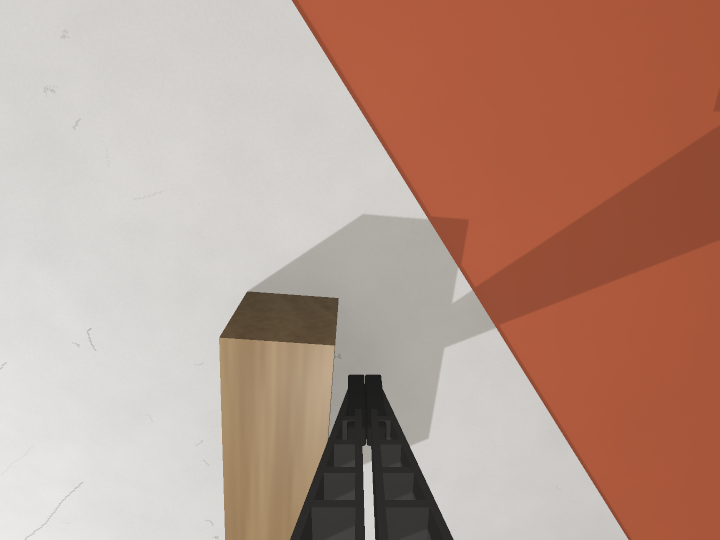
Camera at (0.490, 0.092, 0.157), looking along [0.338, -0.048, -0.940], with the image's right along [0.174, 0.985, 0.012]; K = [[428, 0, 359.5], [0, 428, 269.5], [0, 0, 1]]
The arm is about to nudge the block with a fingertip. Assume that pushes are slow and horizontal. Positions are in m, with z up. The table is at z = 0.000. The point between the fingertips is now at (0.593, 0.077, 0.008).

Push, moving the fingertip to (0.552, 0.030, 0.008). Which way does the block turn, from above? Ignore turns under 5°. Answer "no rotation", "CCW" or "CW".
CCW

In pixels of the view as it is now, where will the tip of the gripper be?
(225, 313)

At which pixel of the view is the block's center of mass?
(282, 423)

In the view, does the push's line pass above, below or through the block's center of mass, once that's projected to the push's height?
Above it

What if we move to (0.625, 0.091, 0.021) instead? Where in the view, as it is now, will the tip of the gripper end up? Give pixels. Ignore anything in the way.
(412, 462)

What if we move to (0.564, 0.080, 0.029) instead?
(359, 347)
